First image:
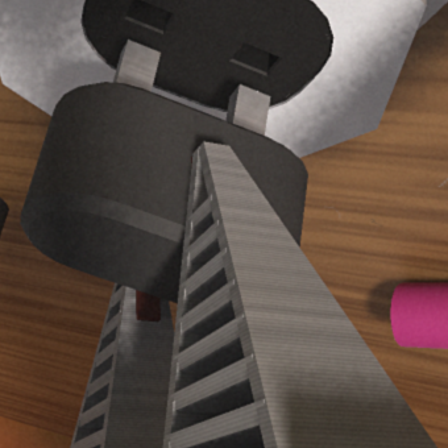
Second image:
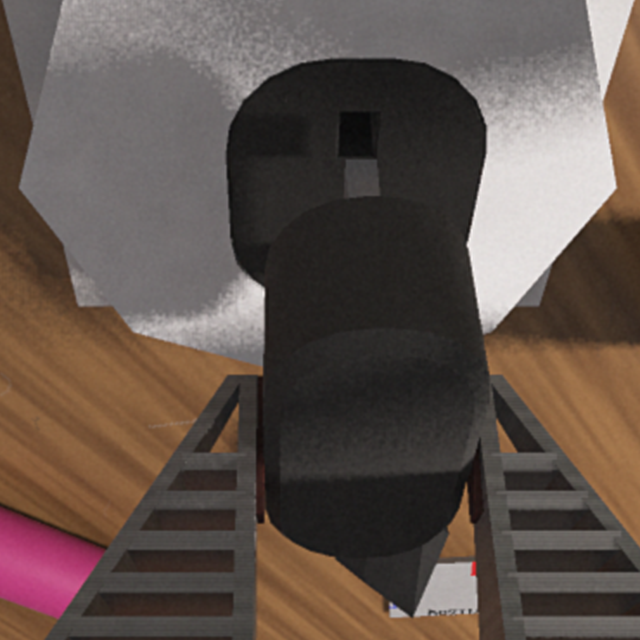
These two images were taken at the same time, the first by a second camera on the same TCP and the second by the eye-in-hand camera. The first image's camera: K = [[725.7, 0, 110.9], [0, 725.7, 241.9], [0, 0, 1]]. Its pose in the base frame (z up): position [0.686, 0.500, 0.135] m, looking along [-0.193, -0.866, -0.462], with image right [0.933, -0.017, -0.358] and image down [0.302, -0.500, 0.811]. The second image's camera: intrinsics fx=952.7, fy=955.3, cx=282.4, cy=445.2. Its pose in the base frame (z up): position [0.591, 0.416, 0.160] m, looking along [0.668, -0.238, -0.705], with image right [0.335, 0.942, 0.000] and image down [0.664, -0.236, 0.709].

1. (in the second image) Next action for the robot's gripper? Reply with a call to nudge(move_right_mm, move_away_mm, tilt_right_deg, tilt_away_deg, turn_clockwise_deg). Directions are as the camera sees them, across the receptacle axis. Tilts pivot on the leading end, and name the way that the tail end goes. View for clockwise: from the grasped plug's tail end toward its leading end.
nudge(0.1, -0.2, 0, 0, 0)
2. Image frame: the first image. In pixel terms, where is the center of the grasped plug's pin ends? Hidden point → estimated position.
(196, 72)
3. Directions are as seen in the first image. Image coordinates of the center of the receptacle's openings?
(203, 38)
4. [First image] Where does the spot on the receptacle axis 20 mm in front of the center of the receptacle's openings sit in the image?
(185, 123)
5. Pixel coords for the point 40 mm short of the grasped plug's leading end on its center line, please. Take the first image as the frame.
(155, 266)
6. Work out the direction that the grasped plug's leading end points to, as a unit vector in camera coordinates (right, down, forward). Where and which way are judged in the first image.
[0.22, -0.87, 0.44]
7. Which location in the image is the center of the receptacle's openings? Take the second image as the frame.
(352, 199)
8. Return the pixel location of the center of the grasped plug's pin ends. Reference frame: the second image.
(354, 239)
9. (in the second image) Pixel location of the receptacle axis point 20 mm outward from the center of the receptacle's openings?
(358, 297)
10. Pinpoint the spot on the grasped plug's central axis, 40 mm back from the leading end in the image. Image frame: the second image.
(369, 470)
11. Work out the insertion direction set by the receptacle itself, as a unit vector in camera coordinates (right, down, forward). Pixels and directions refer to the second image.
[0.00, -0.81, 0.58]
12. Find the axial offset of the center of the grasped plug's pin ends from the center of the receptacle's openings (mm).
8.3 mm
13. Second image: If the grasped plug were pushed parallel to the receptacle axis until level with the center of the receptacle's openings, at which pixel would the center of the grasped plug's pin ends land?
(352, 200)
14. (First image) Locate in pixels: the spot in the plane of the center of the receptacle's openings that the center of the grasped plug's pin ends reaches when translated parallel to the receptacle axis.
(203, 38)
